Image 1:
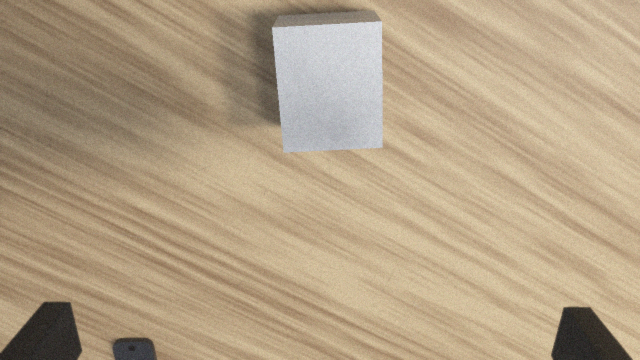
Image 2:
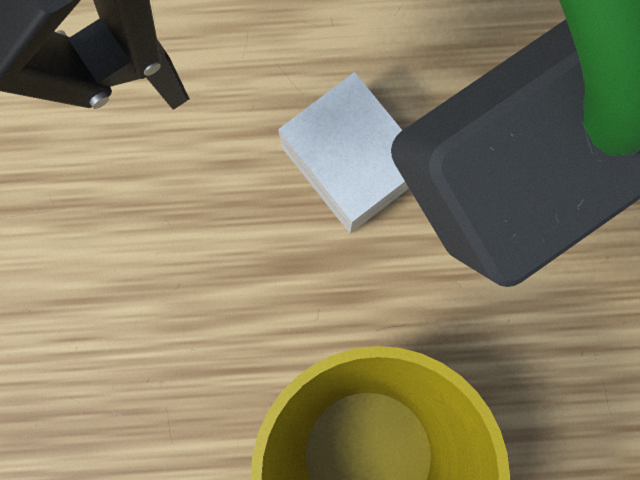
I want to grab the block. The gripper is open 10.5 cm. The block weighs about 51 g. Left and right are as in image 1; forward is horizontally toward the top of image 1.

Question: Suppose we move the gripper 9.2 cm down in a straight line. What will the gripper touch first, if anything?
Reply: Nothing
